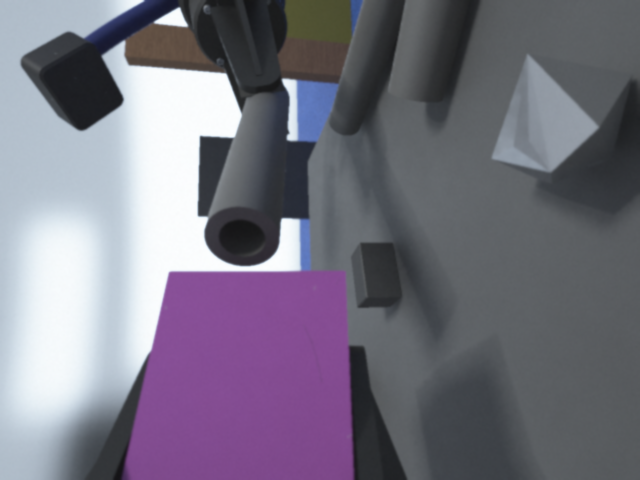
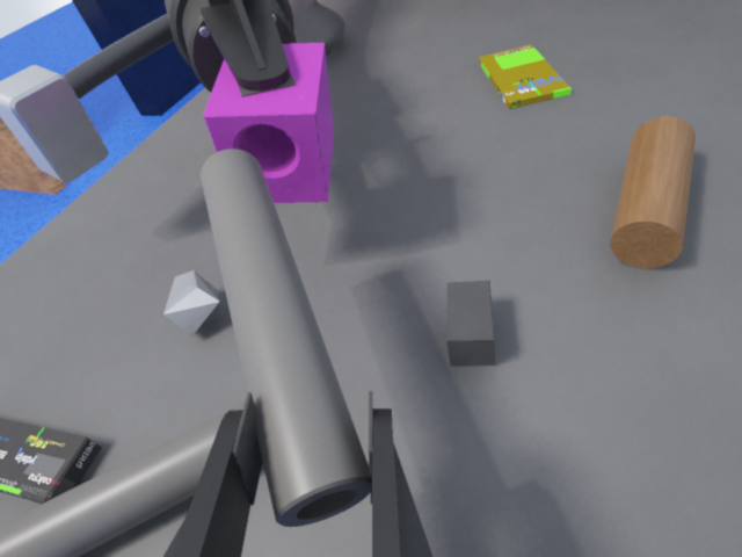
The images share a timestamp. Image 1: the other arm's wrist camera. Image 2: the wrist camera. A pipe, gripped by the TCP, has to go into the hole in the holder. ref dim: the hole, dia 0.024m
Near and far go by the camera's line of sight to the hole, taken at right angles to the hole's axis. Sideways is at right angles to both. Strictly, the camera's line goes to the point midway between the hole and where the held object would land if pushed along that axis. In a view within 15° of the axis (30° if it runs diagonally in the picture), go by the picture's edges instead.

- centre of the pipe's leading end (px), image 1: [242, 238]
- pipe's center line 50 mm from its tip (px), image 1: [256, 164]
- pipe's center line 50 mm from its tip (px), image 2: [257, 261]
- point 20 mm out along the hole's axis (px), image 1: [253, 246]
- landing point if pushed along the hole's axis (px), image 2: [238, 150]
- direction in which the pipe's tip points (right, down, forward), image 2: [-0.35, -0.71, 0.61]
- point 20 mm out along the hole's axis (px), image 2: [259, 184]
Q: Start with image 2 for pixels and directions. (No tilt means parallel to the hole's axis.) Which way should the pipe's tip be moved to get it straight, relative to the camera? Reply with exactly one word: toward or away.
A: toward
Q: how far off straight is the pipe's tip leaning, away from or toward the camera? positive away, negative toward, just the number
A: +11°
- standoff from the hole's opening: 16.1 mm
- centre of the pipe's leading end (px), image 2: [232, 175]
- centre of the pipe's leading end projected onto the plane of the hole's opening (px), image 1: [236, 285]
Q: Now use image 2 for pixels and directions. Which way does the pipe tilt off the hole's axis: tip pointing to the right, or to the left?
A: left
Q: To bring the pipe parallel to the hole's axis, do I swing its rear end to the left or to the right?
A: left
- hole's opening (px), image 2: [266, 152]
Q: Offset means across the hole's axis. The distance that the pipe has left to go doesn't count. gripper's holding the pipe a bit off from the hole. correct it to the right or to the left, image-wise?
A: to the right
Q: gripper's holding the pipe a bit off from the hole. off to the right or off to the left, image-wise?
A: to the left
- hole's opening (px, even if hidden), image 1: [248, 301]
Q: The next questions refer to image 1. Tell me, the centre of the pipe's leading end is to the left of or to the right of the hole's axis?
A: left
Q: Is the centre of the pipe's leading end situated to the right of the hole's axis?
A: no
